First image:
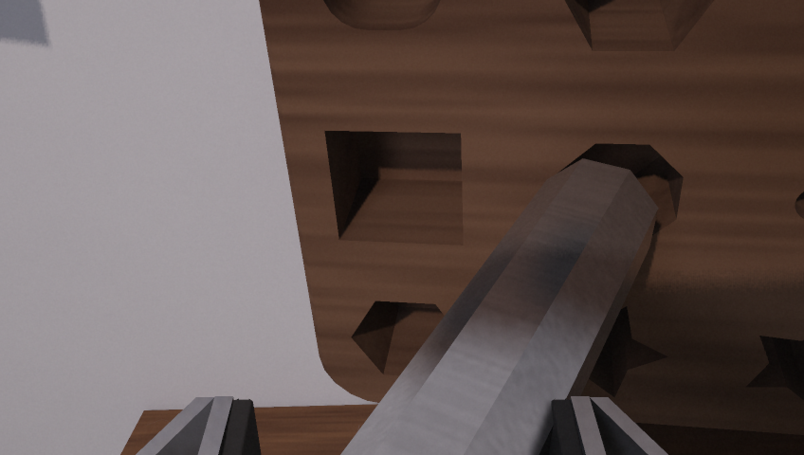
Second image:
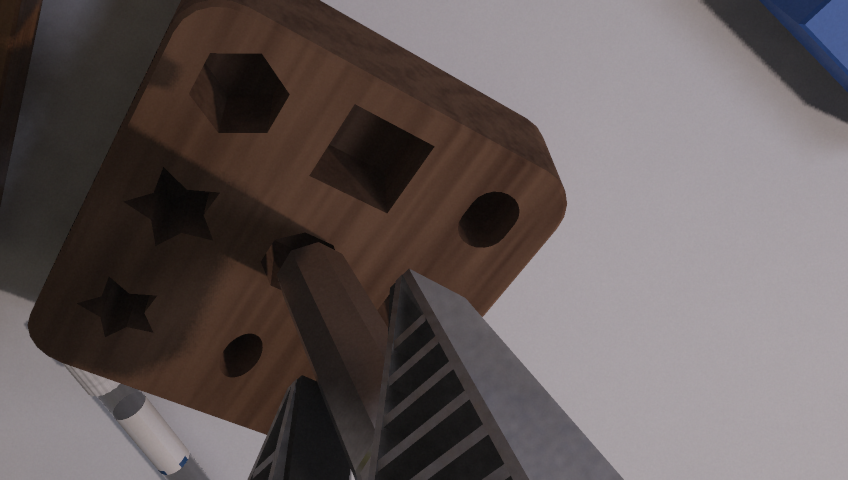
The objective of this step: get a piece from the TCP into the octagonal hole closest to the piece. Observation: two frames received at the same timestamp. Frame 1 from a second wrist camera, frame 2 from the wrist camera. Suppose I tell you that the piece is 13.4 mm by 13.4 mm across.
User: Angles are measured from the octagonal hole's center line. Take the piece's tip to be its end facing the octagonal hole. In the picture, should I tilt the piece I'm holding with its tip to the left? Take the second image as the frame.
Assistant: No
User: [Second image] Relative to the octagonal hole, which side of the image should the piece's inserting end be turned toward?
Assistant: Right
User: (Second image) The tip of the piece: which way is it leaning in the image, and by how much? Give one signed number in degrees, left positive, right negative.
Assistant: 12°
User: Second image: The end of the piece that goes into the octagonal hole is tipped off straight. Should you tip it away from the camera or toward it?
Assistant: toward
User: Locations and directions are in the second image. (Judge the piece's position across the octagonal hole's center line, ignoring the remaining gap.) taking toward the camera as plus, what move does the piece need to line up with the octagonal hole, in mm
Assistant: -1.7 mm
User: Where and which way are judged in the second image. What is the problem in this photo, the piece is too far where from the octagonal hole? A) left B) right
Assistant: B
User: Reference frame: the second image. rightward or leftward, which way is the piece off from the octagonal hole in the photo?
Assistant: rightward
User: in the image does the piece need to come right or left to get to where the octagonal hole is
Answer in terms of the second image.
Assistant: left
